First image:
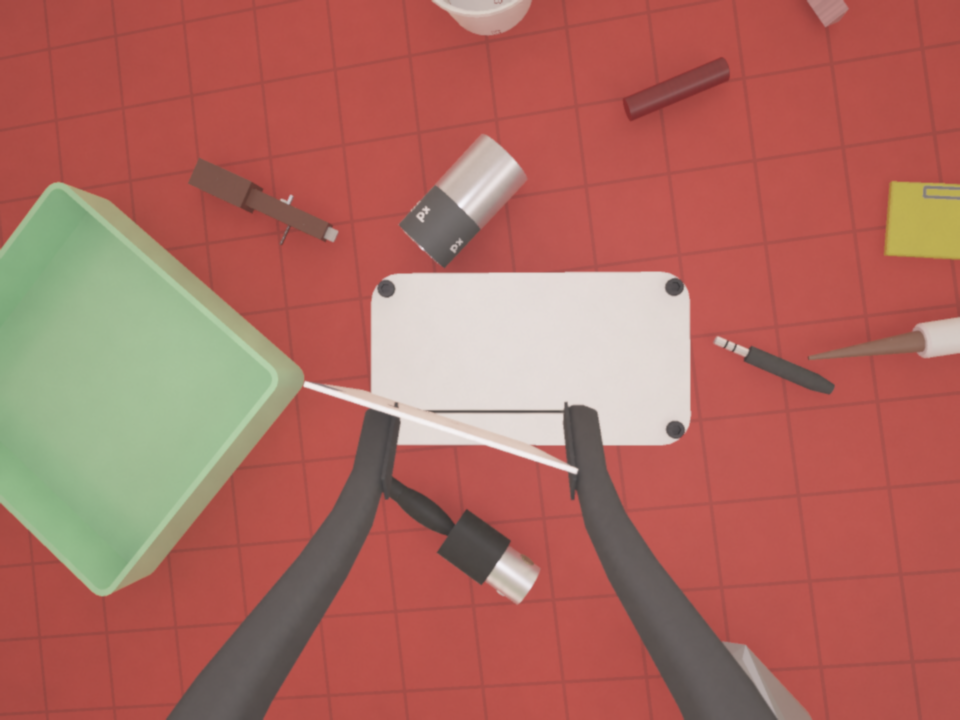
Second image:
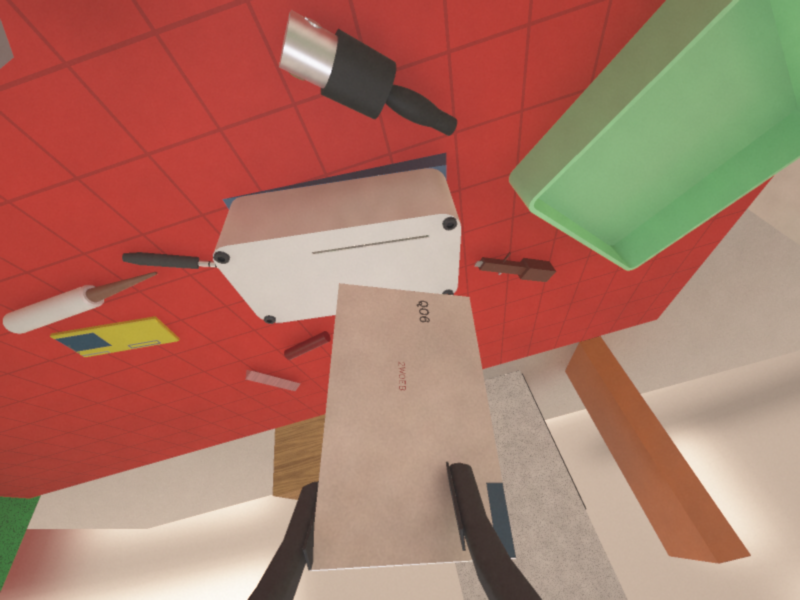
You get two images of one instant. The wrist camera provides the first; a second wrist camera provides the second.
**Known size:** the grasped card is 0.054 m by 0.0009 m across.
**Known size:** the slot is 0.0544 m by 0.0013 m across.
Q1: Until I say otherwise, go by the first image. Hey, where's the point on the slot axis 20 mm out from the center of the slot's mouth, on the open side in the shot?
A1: x=487, y=415
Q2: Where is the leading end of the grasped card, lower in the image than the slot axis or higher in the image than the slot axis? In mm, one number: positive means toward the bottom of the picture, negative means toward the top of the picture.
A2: 0
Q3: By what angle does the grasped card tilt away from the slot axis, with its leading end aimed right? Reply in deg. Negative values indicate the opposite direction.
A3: -5
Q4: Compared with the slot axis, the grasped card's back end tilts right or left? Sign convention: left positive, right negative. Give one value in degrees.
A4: -5
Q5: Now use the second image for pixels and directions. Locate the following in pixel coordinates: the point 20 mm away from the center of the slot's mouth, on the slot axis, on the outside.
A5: x=372, y=277
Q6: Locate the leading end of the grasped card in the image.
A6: x=406, y=290
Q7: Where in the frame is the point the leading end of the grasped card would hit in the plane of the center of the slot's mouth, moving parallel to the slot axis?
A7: x=399, y=240
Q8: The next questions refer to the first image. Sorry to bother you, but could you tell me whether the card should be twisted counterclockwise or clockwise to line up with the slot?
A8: Counterclockwise
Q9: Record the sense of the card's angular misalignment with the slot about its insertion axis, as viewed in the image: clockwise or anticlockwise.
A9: clockwise
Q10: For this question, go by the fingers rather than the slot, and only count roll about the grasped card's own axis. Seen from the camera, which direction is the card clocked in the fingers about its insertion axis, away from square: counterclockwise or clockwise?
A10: clockwise
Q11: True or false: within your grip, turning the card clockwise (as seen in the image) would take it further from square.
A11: True
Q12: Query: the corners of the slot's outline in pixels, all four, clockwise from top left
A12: x=415, y=410, x=561, y=410, x=561, y=413, x=415, y=413
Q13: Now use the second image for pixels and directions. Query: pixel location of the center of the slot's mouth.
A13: x=370, y=245
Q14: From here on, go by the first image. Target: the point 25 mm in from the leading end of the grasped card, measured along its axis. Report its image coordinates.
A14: x=443, y=419
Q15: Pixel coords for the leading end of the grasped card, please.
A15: x=443, y=417
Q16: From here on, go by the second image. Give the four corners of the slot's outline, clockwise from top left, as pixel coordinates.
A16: x=314, y=252, x=426, y=235, x=426, y=237, x=315, y=254
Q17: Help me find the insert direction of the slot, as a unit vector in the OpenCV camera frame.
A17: [-0.10, -0.79, 0.61]
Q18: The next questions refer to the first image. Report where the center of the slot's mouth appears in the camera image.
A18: x=488, y=411
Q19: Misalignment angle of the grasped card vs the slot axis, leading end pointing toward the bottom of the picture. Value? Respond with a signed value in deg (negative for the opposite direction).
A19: 3
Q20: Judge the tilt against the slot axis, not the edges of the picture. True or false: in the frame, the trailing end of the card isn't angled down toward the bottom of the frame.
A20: True
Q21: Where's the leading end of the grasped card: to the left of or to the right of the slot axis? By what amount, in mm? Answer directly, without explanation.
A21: left, 13 mm
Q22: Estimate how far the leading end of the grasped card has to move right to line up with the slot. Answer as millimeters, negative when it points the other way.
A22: 13
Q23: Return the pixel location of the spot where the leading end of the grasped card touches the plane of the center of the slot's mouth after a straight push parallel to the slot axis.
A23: x=450, y=412
